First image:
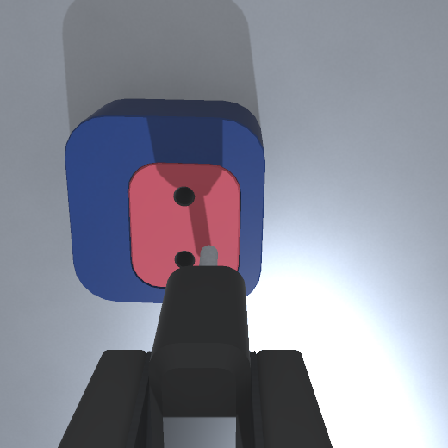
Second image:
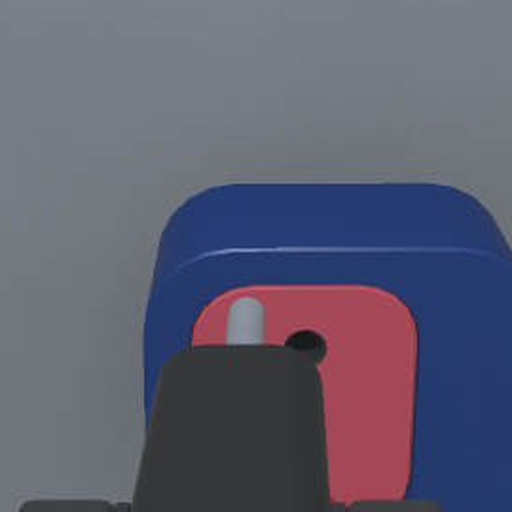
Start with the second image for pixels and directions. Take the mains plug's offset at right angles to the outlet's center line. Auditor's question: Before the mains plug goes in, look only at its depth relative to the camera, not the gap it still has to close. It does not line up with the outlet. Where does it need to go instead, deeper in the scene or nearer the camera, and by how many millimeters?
Deeper in the scene, 11 mm

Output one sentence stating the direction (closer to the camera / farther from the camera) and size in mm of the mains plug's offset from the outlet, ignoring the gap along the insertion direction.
The mains plug is 11 mm closer to the camera.

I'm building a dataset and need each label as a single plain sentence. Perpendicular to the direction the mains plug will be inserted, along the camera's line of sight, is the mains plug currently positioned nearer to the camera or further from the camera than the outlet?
It is positioned nearer to the camera.

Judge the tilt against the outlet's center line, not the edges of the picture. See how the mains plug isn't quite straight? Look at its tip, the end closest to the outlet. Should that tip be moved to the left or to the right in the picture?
Left

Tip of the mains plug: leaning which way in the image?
Right

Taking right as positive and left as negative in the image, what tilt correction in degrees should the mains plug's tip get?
-2°

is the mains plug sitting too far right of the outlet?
no

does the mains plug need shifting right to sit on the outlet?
yes
